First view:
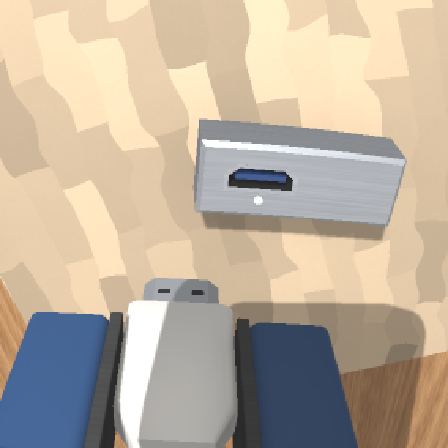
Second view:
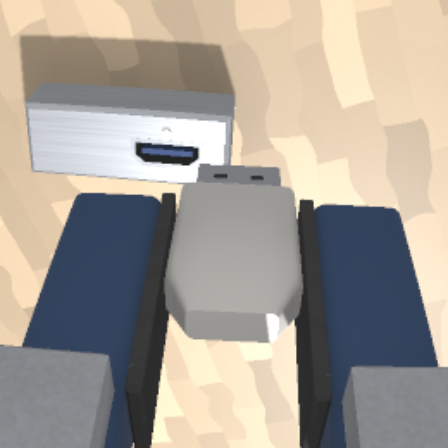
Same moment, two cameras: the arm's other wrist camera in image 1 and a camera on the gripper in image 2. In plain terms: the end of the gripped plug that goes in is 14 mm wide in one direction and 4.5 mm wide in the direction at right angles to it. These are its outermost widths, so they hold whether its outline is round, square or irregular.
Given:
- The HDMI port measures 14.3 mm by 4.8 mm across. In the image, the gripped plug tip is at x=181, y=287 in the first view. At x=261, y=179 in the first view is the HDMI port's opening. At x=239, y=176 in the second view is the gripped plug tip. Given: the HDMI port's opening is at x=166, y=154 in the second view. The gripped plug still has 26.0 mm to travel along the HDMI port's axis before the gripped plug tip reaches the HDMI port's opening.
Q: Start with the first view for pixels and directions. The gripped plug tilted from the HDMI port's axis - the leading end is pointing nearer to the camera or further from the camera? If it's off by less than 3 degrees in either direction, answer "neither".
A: neither

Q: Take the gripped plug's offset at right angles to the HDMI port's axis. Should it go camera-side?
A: Yes.

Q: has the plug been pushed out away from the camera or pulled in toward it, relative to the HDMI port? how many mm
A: pushed out away from the camera, 6.9 mm

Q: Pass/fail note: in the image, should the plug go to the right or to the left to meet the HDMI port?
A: To the right

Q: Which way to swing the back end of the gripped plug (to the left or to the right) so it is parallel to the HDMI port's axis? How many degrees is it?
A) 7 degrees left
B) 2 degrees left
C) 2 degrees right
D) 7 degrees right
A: C
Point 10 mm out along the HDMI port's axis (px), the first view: x=267, y=201
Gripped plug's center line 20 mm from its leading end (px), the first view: x=177, y=361
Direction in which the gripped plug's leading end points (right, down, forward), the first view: [0.03, -0.67, 0.74]
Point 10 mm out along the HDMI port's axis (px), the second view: x=158, y=176
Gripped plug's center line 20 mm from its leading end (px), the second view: x=235, y=242
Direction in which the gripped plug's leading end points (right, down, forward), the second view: [0.02, -0.56, 0.83]
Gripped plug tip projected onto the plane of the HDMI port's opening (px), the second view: x=247, y=115
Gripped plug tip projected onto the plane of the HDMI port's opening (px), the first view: x=180, y=216

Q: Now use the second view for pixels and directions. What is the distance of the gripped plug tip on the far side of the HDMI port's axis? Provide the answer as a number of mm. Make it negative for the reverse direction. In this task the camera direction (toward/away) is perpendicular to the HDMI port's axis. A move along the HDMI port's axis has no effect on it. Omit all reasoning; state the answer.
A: -13.7
